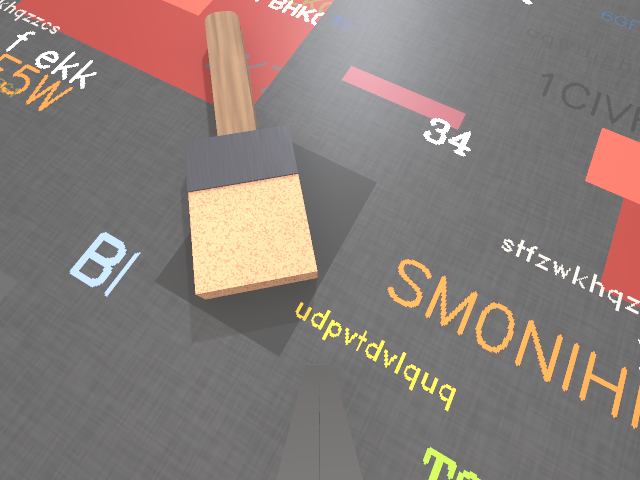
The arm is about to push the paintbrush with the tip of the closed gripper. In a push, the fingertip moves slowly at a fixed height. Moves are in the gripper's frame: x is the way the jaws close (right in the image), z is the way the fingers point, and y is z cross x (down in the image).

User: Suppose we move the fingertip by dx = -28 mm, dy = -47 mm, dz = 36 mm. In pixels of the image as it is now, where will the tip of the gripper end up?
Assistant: (254, 224)

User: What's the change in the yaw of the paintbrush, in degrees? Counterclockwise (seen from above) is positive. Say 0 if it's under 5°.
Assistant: 0

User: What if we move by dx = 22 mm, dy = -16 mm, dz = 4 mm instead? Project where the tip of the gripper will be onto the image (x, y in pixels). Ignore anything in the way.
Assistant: (376, 325)

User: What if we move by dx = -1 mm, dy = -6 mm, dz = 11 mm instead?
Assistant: (315, 337)
